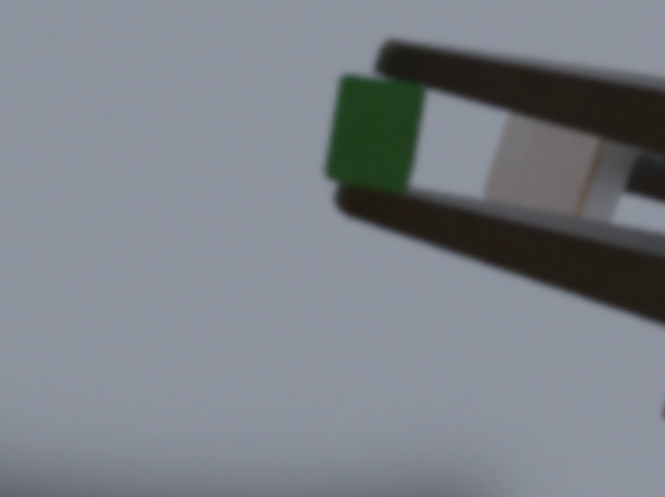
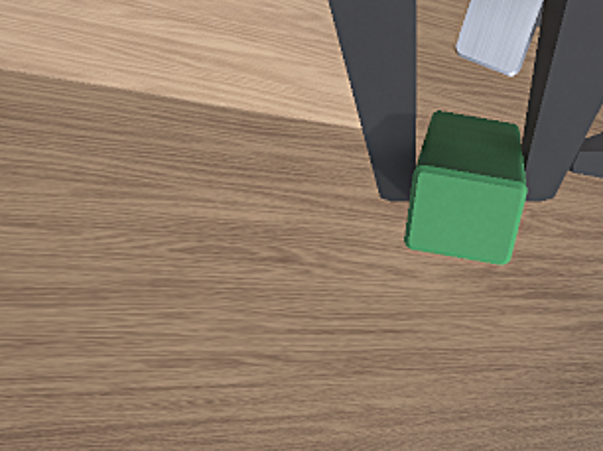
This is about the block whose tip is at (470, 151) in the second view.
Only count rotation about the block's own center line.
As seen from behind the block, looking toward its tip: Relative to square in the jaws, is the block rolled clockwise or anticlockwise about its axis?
clockwise
